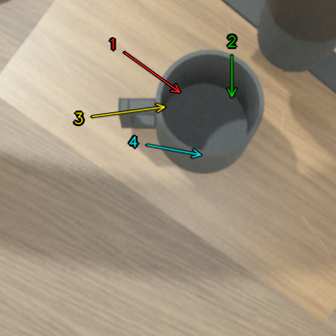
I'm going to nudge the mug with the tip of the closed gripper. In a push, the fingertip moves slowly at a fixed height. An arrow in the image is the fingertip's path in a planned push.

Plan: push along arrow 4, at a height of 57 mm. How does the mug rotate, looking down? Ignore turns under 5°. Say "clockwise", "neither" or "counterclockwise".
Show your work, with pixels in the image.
The push goes from (146, 145) to (200, 154).
In the image, it goes mostly right.
The center of mass is at (198, 117). Projected to the push's height, it's at (199, 112).
The push's line passes below the center of mass.
Pushing right, below the center of mass, turns it counterclockwise.
Answer: counterclockwise
